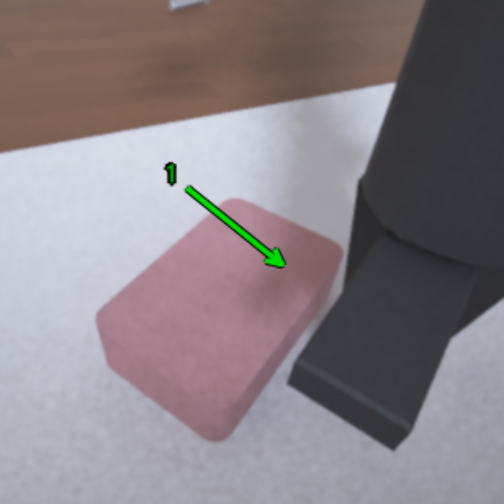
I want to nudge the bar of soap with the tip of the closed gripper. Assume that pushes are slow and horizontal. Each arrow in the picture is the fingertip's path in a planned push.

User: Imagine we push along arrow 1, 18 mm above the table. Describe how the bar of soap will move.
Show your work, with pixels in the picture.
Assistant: The push goes from (188, 189) to (281, 264).
In the picture, it goes mostly right.
The center of mass is at (226, 302). Projected to the push's height, it's at (227, 292).
The push's line passes above the center of mass.
Pushing right, above the center of mass, turns it clockwise.
Answer: It slides, and turns clockwise by about 40° (seen from above).
